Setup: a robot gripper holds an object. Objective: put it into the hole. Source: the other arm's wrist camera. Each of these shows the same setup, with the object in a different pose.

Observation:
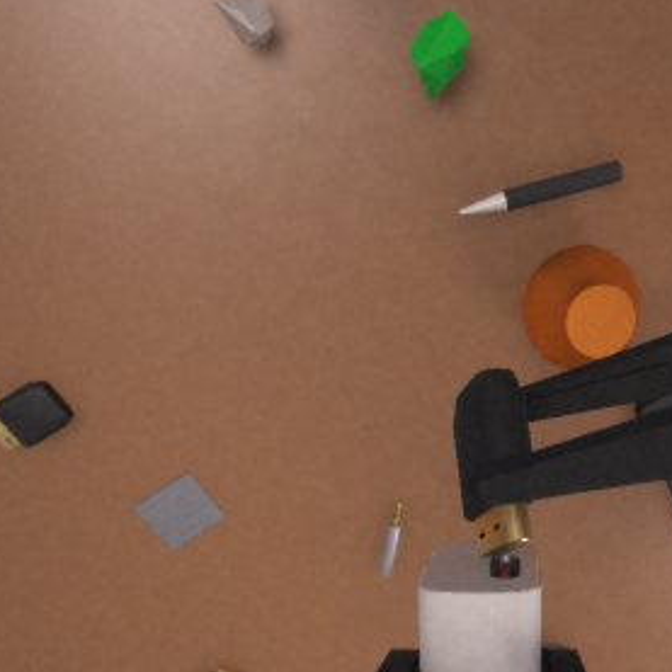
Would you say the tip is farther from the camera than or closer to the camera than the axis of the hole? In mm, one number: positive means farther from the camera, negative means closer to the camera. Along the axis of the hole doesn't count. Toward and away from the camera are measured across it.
0.0

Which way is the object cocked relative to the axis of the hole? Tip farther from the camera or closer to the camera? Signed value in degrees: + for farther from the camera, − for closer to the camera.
-20.4

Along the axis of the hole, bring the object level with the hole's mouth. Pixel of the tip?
[505, 566]

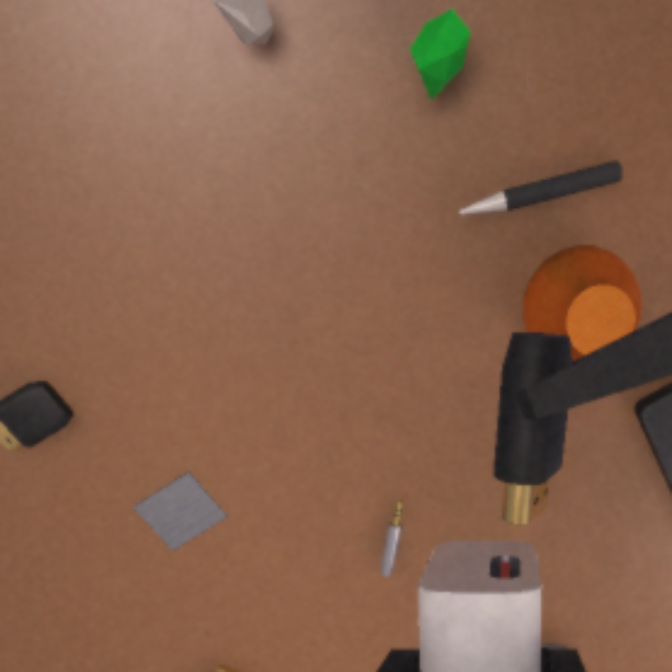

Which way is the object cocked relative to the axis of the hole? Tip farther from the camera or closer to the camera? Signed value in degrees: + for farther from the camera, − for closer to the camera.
5.1

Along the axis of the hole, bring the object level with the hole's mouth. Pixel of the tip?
[524, 566]

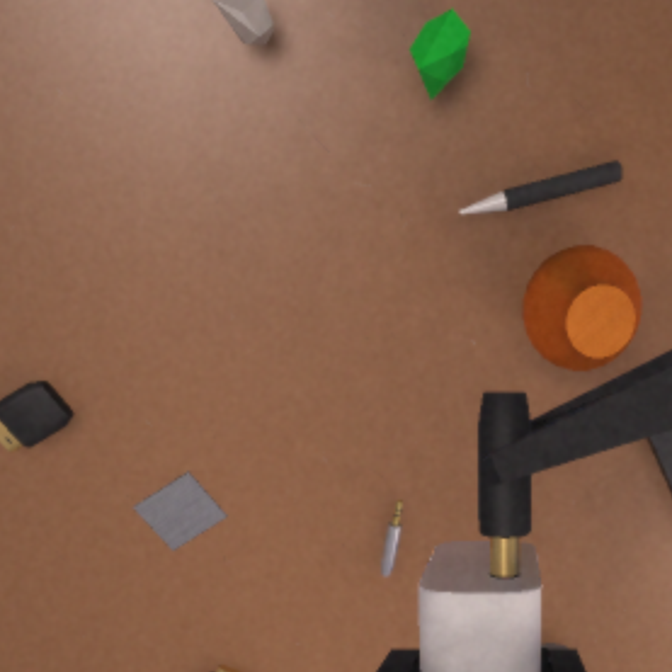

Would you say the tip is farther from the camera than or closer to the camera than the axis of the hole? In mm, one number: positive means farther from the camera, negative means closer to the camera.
0.0

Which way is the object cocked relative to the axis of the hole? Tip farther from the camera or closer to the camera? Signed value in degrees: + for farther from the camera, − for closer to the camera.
0.0

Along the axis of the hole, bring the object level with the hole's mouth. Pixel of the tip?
[505, 566]

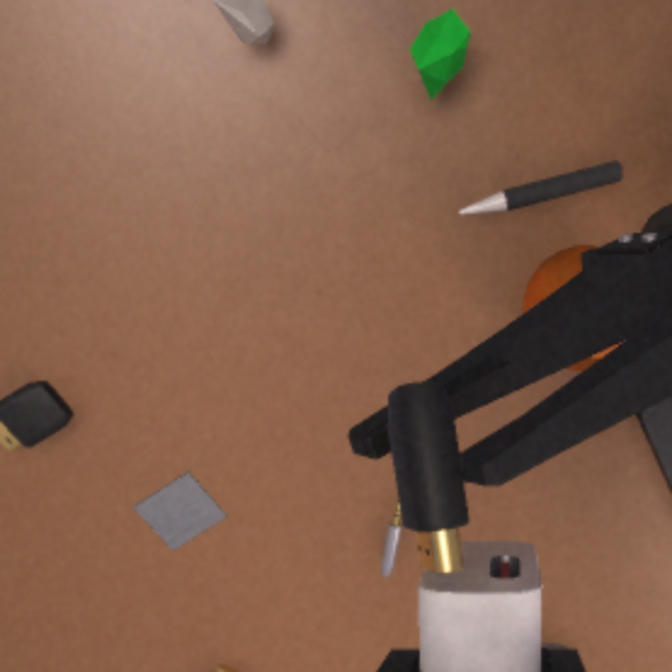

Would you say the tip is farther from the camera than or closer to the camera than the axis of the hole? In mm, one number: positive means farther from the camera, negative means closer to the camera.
-6.1

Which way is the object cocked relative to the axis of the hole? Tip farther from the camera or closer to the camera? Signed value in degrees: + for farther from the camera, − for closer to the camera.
-5.9

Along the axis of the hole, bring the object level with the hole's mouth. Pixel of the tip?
[441, 574]

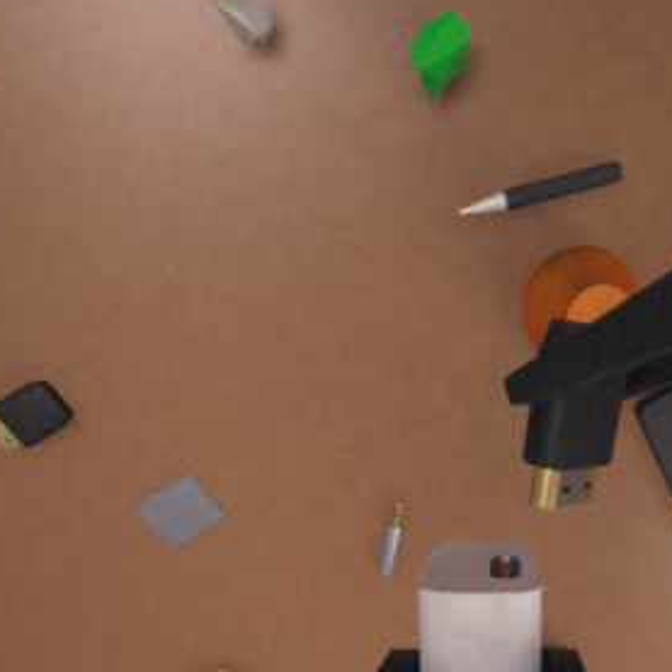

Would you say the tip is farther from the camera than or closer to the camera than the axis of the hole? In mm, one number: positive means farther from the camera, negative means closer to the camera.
0.5

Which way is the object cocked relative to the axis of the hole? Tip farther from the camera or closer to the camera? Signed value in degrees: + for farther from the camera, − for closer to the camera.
3.6

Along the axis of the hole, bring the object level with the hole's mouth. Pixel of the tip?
[560, 566]

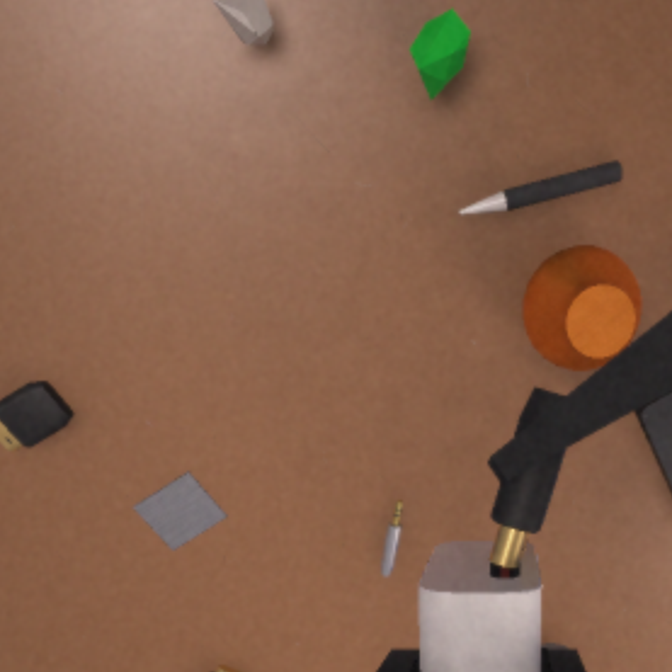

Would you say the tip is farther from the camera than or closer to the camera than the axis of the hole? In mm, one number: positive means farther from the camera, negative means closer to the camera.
2.2

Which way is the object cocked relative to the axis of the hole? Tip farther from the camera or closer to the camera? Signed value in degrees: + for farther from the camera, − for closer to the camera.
-1.0

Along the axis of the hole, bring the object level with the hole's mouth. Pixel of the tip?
[506, 563]

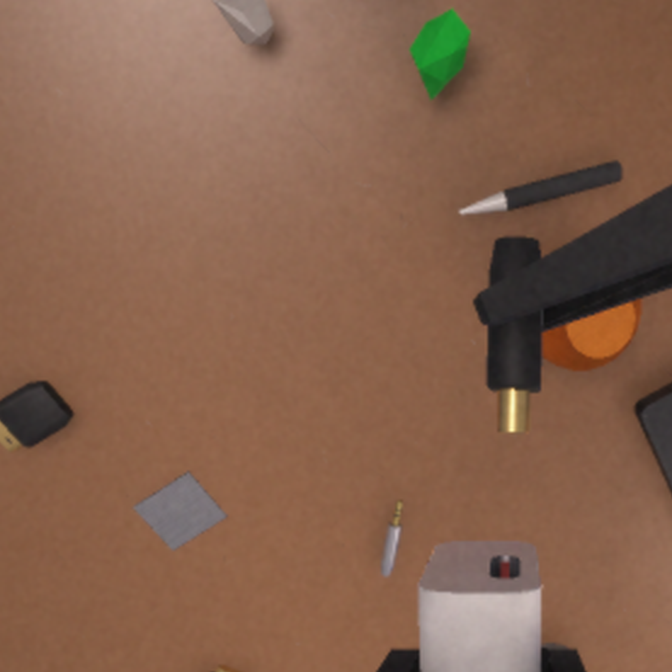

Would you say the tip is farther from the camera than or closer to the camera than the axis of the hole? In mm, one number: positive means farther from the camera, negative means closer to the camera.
1.6

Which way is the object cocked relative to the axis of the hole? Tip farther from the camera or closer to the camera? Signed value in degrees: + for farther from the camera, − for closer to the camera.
-3.3

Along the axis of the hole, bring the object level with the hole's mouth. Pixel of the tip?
[513, 564]

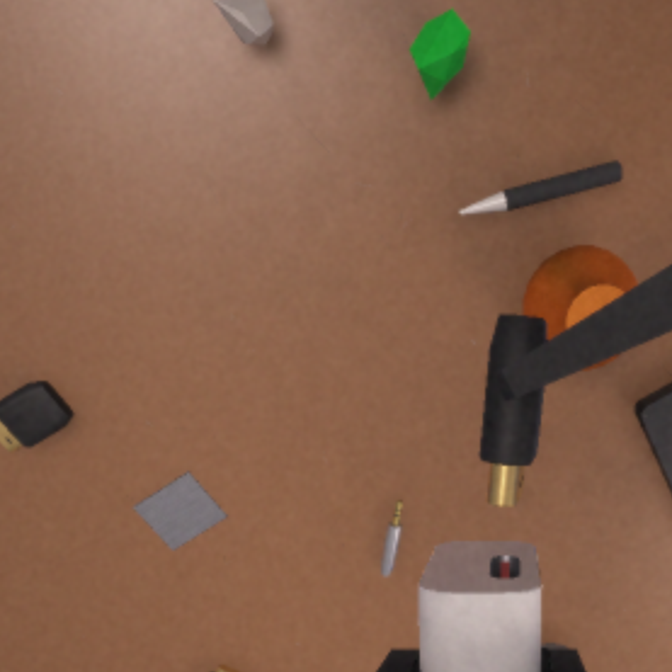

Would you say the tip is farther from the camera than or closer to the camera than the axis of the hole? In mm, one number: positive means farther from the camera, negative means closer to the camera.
0.0

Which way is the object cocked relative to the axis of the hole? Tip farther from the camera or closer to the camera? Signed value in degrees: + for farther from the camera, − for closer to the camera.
1.4

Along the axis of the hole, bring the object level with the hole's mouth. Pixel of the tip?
[505, 566]
